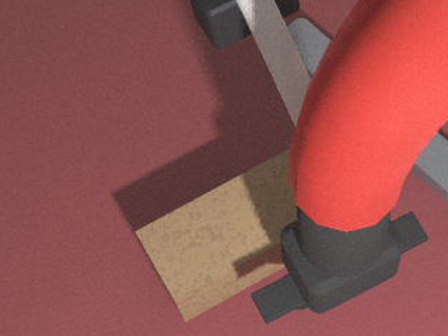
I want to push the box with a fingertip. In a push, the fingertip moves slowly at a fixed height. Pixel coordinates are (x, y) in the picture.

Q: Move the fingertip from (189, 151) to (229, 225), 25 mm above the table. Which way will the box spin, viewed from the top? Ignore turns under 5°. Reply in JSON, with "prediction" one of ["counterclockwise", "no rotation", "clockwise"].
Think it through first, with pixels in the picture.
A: In the picture, it goes mostly down.
The center of mass is at (236, 236).
The push's line passes through the center of mass.
Pushing down, through the center of mass, slides it with almost no turn.
Answer: {"prediction": "no rotation"}
